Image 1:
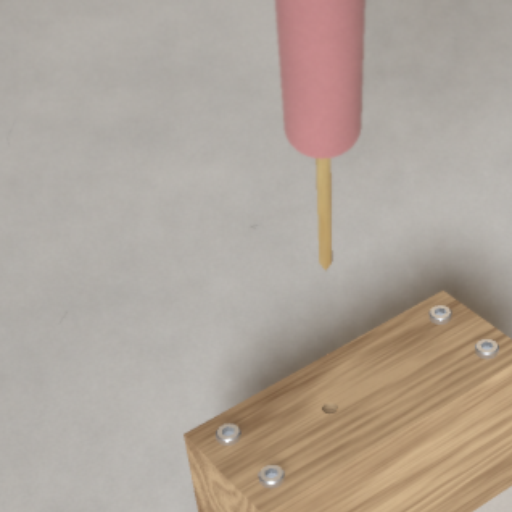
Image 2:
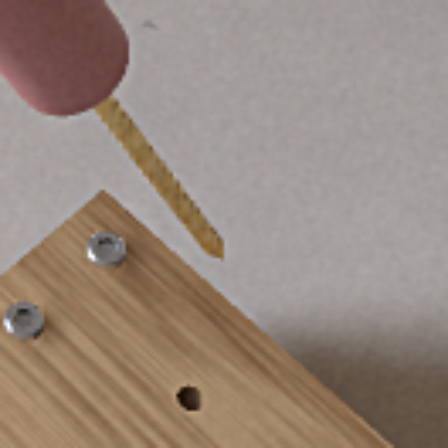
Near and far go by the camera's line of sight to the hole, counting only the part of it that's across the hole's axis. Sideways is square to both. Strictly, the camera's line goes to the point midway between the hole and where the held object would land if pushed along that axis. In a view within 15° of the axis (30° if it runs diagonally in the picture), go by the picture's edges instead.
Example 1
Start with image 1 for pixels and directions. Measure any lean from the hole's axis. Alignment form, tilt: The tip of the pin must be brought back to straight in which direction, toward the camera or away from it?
The tip must be brought back 26° toward the camera.
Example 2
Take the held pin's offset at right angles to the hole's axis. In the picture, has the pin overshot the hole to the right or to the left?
It has overshot to the right.
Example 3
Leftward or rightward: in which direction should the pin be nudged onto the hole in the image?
Leftward
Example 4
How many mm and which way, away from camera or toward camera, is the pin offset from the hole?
1.7 mm toward the camera.
